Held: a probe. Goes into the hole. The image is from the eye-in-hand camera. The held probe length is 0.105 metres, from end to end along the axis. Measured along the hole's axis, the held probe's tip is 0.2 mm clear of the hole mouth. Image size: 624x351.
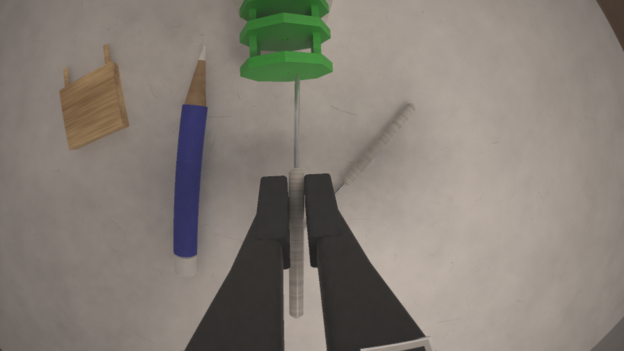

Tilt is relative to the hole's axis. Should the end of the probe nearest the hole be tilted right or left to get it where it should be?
left

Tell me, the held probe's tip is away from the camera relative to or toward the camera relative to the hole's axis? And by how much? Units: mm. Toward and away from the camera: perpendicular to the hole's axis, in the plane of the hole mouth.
away, 0.7 mm

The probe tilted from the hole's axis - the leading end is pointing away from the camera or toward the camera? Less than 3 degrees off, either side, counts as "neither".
away

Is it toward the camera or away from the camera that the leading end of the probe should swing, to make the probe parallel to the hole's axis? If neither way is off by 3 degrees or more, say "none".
toward
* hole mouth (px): x=286, y=73
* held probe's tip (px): x=297, y=73
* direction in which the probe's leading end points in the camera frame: [0.01, -1.00, -0.01]
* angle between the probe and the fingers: 57 degrees
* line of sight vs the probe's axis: 70 degrees
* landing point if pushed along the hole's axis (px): x=297, y=73
